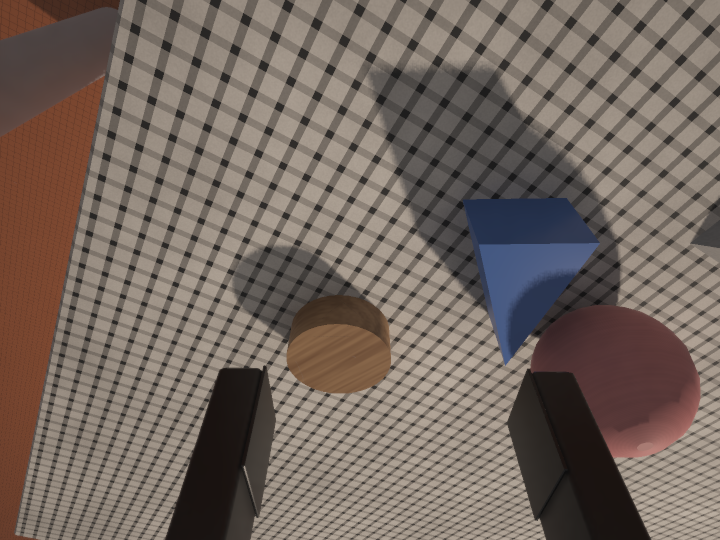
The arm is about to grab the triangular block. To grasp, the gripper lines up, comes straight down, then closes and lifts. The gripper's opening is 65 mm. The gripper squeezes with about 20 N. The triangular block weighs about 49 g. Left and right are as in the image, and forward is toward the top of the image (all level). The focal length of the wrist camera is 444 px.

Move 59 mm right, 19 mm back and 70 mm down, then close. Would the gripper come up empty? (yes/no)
no

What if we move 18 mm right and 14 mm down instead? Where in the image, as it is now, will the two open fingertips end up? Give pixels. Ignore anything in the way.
(342, 352) and (565, 355)

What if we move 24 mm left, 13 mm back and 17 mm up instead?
(172, 483) and (428, 486)

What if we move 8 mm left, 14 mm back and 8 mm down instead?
(255, 401) and (473, 404)

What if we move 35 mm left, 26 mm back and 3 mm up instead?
(161, 454) and (380, 457)

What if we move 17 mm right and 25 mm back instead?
(339, 445) and (556, 447)

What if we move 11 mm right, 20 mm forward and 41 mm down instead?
(321, 244) and (531, 247)

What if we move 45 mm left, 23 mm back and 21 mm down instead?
(156, 383) and (351, 385)
